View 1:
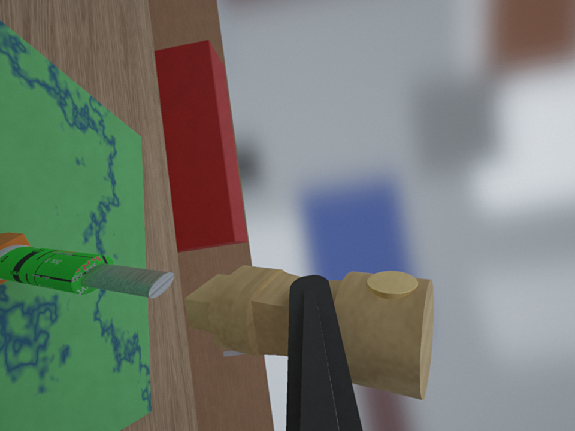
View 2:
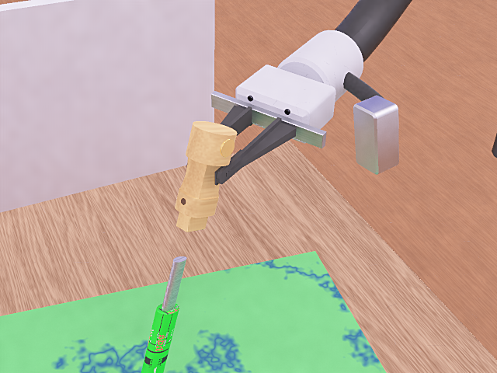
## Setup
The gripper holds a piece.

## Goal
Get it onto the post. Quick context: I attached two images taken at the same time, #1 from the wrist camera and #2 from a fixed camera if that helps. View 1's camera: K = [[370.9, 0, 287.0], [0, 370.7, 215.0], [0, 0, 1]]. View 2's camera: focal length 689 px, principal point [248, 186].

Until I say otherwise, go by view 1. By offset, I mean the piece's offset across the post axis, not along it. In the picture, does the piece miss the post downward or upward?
It misses downward in the picture.
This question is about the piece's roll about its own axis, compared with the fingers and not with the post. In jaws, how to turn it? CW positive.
-9.8°
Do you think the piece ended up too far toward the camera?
Yes
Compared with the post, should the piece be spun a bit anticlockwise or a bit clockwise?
anticlockwise
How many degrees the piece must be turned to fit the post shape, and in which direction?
9.8° counterclockwise
